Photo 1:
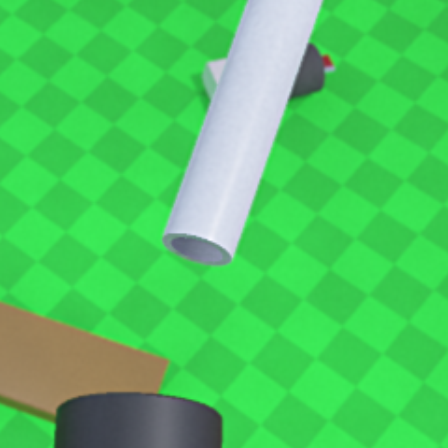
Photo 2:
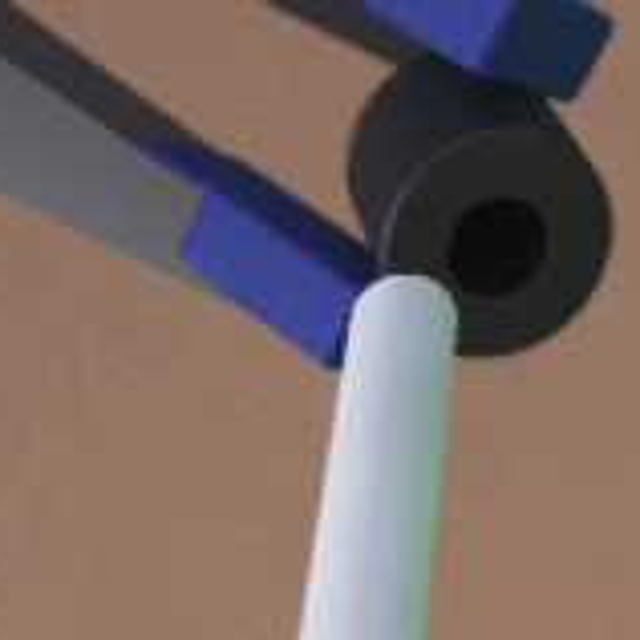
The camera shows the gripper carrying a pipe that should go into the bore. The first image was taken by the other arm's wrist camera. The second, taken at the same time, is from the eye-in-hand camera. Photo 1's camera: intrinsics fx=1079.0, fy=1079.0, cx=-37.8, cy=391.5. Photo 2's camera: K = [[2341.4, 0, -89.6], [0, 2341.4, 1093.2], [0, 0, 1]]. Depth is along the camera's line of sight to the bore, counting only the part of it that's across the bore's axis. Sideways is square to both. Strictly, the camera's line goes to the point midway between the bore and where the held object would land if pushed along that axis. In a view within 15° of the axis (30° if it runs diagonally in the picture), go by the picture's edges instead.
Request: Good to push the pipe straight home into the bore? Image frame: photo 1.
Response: Not yet. Tilt the pipe's rear end 16 degrees left, pivoting on its tip. Move the pipe 5.9 mm left and 8.4 mm to the far side. Then slide it straight in.
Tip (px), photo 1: (196, 249)
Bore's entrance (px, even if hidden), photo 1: (138, 412)
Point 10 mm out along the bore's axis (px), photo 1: (142, 333)
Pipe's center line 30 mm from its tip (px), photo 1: (276, 25)
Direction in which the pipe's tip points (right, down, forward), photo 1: [-0.35, 0.92, -0.16]
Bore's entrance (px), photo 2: (497, 247)
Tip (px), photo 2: (404, 322)
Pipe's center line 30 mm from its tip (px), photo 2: (374, 545)
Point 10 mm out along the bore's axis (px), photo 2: (516, 284)
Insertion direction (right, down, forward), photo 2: [0.04, -0.60, 0.80]
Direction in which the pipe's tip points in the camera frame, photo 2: [0.21, -0.75, 0.63]
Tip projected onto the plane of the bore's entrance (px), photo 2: (377, 253)
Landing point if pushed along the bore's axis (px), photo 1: (191, 397)

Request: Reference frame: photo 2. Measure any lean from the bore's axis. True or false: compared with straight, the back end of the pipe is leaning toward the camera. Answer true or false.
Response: false

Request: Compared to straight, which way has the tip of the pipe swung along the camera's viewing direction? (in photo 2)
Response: Toward the camera

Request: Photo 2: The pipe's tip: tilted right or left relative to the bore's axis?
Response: Right
